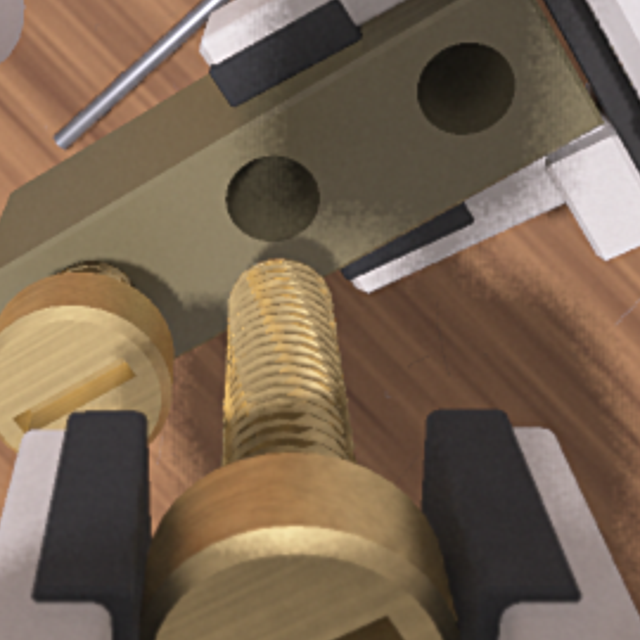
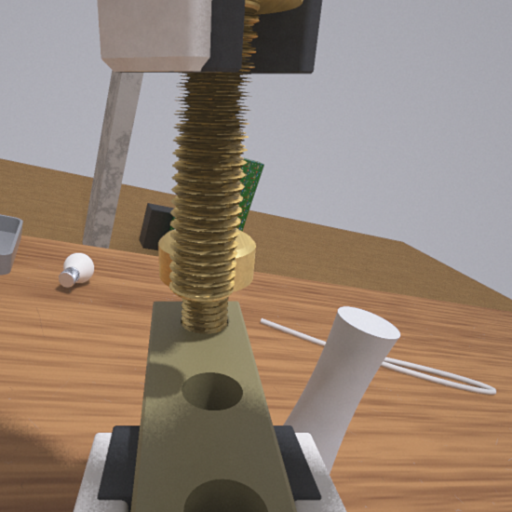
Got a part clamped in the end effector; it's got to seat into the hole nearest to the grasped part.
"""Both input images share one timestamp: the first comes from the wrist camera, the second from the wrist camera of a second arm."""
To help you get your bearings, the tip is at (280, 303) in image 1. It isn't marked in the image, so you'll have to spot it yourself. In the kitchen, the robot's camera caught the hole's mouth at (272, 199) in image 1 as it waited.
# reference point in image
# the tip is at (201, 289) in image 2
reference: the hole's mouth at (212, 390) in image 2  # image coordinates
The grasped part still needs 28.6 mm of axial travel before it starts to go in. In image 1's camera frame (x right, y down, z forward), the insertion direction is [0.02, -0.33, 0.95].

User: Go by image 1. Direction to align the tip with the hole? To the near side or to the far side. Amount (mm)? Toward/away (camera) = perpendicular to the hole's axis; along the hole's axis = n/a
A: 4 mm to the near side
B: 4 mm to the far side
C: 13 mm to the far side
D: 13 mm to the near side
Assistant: A

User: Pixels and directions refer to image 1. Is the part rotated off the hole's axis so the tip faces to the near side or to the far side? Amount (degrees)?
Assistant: Far side, 1°

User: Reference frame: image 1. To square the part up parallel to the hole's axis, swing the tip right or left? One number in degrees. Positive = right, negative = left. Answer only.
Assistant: -2

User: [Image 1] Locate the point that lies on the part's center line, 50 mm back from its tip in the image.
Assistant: (291, 525)

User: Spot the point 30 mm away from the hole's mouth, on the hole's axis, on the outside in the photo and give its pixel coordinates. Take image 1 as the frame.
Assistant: (282, 282)

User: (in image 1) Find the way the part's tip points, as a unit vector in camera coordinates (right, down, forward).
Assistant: [0.05, -0.31, 0.95]

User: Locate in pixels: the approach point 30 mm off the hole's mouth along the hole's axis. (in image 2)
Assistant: (216, 288)

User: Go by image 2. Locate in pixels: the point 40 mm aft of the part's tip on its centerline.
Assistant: (212, 109)

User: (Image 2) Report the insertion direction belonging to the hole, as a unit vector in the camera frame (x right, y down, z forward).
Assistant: [0.00, 0.89, 0.46]

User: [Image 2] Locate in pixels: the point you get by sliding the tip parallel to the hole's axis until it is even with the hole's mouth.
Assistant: (198, 384)

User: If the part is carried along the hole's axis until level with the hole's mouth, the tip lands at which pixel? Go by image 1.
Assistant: (271, 221)
